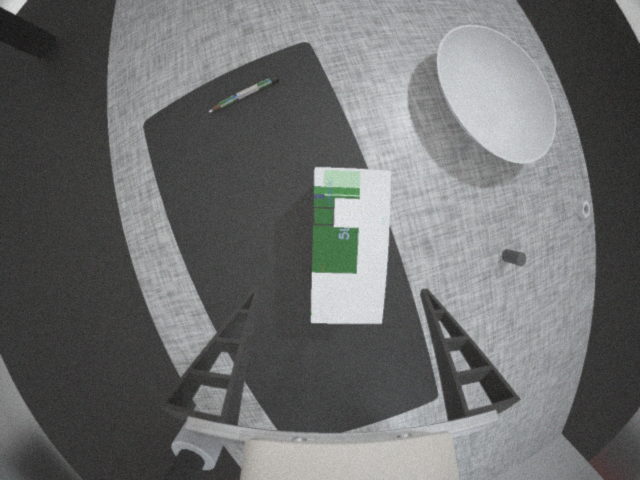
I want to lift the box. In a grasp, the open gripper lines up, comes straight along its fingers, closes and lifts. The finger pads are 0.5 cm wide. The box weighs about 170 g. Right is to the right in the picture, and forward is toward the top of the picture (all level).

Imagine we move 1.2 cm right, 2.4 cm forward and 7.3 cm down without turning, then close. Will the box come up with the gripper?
Yes.
